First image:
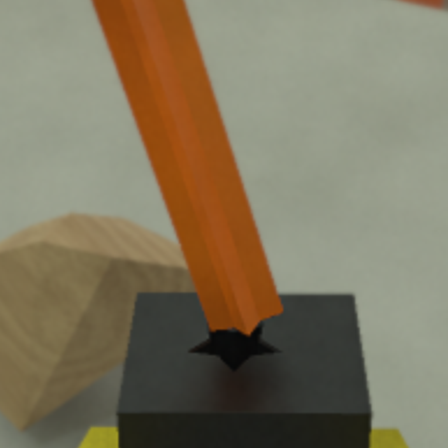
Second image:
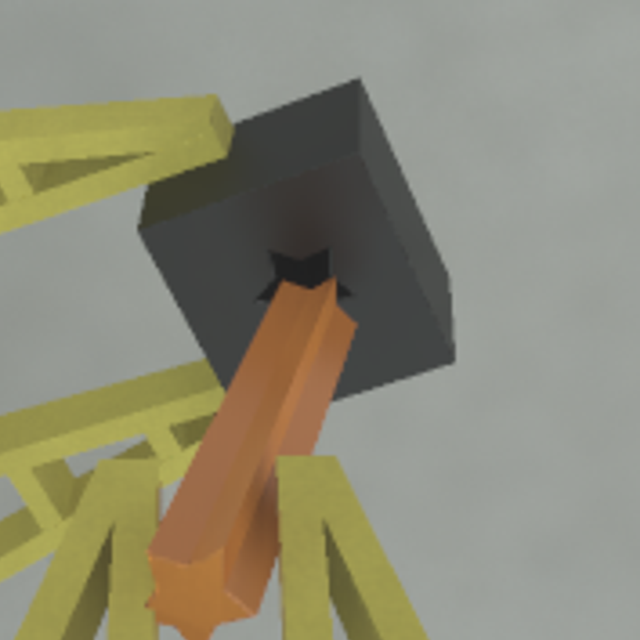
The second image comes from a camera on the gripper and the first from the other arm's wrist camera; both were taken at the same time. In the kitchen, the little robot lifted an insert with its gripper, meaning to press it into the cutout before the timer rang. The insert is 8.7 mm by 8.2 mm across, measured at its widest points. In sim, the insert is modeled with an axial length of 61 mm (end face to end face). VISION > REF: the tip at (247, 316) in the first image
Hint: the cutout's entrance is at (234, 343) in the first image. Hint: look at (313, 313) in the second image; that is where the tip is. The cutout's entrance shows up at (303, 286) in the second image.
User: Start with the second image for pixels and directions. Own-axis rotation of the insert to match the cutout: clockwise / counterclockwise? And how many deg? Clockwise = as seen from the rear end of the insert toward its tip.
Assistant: Clockwise, 3°
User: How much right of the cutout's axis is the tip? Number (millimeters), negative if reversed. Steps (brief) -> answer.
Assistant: Tip at (313, 313), cutout at (303, 286)
Gap along the axis ≈ 3.3 mm
Pushed straight in, it lands at (314, 295)
Its miss has a component of 11.6 px right
Scale that way ≈ 9.73 px/mm
Offset = 11.6 / 9.73 = 1.2 mm
So: 1.2
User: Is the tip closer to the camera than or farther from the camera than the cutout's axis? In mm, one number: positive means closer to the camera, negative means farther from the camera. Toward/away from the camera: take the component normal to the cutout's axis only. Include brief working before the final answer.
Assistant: The second image: tip at (313, 313), cutout at (303, 286)
The first image: tip at (247, 316), cutout at (234, 343)
Let g be the gap along the axis, d the offset away from the second image's camera, and s the offset to the right in the second image
s ≈ 1.2 mm
In the second image it looks 2.6 mm out along the axis: 0.54 g + 0.84 d - 0.01 s = 2.6
In the first image it looks 3.1 mm out along the axis: 0.83 g - 0.25 d + 0.5 s = 3.1
Solving: g = 3.3 mm, d = 1.0 mm
So: -1.0
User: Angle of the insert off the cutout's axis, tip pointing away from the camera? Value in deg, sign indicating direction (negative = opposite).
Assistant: 15
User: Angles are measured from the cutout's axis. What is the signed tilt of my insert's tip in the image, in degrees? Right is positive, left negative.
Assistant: 7°
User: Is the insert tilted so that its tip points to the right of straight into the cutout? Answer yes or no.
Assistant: yes
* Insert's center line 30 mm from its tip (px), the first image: (166, 77)
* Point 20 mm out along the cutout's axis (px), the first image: (234, 188)
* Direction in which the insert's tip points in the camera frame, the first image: [0.27, 0.83, 0.49]
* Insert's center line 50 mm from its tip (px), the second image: (222, 527)
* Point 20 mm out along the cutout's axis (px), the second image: (295, 403)
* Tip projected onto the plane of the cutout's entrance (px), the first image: (247, 340)
